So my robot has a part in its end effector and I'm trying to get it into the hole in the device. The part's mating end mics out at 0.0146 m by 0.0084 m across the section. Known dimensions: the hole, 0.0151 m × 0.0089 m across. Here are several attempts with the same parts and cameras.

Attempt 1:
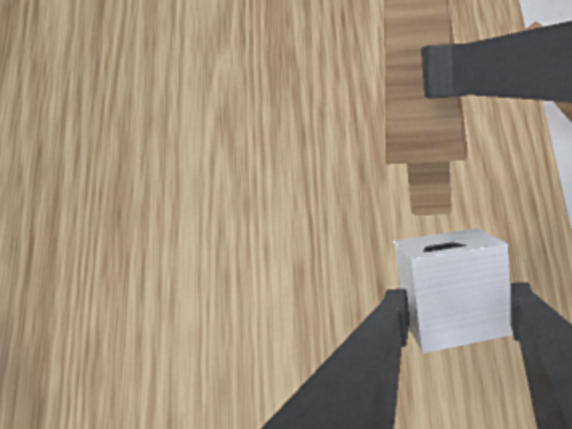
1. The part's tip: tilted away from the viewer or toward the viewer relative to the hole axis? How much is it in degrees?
5° away
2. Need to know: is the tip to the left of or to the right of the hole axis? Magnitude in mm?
2 mm left
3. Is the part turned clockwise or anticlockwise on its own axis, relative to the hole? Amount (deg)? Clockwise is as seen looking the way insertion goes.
20° clockwise

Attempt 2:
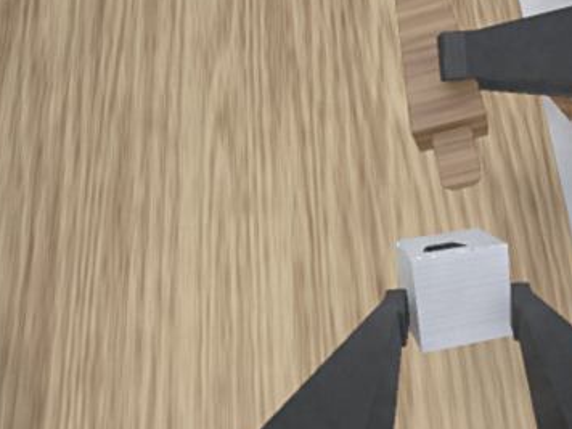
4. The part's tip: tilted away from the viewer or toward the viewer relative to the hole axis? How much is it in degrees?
23° toward
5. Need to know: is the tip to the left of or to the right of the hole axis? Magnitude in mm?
9 mm right
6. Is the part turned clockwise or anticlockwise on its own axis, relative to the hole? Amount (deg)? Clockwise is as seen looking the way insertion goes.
18° clockwise

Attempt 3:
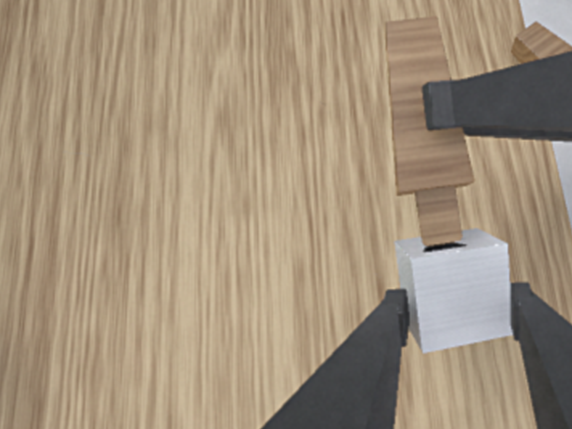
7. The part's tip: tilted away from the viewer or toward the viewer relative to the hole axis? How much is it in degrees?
11° toward
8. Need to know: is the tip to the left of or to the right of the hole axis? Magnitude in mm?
0 mm
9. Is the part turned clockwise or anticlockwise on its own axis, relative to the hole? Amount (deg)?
8° clockwise

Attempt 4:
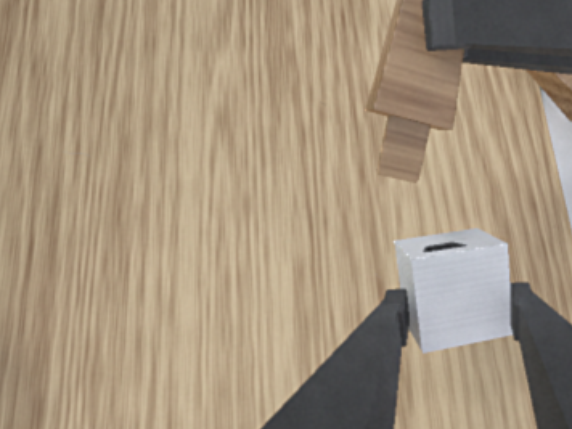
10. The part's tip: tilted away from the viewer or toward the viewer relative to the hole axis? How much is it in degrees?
3° toward
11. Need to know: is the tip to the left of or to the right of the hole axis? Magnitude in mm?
14 mm left
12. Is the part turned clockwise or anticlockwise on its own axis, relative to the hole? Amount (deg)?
0°
